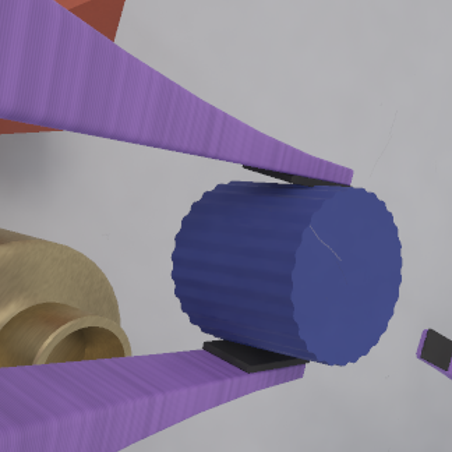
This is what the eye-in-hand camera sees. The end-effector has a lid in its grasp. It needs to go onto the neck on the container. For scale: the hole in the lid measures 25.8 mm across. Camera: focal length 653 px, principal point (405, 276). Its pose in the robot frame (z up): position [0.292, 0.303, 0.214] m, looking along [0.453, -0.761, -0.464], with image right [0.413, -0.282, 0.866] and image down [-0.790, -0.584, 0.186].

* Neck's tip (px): (85, 371)
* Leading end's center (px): (237, 260)
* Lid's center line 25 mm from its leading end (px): (336, 275)
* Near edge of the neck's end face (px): (37, 361)
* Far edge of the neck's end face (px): (127, 379)
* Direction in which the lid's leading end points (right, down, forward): [-0.84, -0.12, 0.54]
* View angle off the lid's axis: 43°
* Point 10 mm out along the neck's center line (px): (114, 383)
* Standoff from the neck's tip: 37.7 mm
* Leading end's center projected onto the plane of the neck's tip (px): (111, 230)

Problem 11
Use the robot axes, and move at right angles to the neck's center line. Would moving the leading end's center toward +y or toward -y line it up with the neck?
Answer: -y

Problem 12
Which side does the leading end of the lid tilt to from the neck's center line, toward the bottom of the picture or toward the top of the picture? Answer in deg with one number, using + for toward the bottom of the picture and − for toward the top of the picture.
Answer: +2

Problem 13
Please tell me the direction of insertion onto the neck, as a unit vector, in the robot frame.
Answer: [0.00, 0.00, -1.00]

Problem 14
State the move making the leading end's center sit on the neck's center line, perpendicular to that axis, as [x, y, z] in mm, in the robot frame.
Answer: [-27.1, -17.3, 0.0]

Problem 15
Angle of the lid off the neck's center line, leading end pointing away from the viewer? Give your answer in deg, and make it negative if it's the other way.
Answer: +5

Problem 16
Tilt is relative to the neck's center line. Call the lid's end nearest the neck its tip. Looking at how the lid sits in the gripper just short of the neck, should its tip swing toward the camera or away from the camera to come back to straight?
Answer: Its tip should swing 5° toward the camera.

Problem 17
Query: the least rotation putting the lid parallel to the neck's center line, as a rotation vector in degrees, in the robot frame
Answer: [6, -1, 0]

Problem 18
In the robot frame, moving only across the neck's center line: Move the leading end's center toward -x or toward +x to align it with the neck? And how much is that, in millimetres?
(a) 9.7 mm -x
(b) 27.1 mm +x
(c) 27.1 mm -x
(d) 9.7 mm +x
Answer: c
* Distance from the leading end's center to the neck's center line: 32.1 mm
